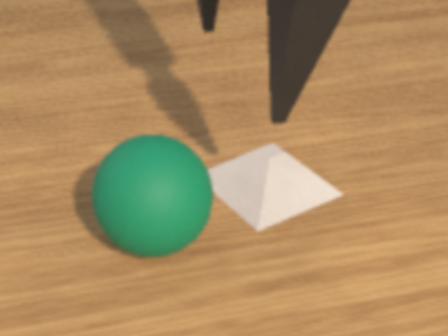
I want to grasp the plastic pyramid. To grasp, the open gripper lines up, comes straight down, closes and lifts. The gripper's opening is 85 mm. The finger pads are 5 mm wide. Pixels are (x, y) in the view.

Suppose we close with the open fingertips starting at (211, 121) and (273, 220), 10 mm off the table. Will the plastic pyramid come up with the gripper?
No.
